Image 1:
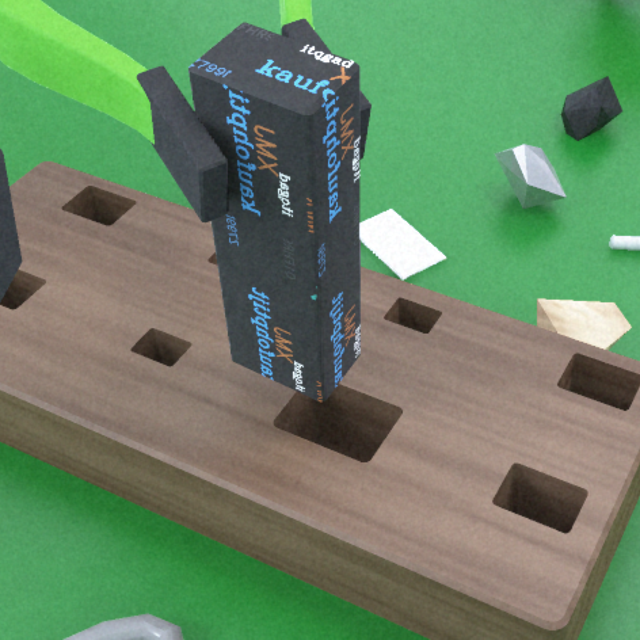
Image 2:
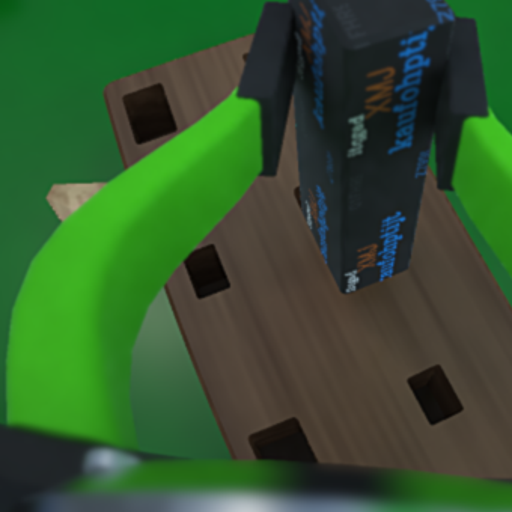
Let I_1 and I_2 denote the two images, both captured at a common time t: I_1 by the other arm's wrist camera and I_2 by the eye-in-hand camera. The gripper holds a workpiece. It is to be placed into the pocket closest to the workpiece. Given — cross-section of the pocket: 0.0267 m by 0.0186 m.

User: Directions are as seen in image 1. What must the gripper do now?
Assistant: Swing the workpiece's top 3° left and 4° farther from the camera, pivoting on its lower end. Move the workpiece 8 mm right and 9 mm closer to the camera. Then slide it straight in.
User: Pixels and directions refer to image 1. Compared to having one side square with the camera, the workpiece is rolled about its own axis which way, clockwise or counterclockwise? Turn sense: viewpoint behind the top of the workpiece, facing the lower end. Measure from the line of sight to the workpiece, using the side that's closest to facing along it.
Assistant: Clockwise
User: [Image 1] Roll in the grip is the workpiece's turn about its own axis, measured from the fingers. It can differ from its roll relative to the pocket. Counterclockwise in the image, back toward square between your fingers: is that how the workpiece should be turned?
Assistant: No
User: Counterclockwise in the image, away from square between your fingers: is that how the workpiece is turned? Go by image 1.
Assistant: Yes
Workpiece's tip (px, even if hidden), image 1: (296, 358)
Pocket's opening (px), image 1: (338, 417)
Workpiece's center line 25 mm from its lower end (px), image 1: (291, 286)
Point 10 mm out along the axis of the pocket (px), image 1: (335, 389)
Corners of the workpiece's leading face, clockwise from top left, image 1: (272, 317), (357, 355), (322, 401), (234, 361)
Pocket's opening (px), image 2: (342, 217)
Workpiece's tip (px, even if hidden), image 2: (354, 239)
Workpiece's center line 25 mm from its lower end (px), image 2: (356, 183)
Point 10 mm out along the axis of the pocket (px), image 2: (343, 200)
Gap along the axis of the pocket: 13 mm
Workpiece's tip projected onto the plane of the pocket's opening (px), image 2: (353, 258)
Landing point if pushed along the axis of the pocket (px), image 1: (301, 393)
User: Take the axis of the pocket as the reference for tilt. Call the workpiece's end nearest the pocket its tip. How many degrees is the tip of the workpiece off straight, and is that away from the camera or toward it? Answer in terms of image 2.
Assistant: 5°, toward the camera
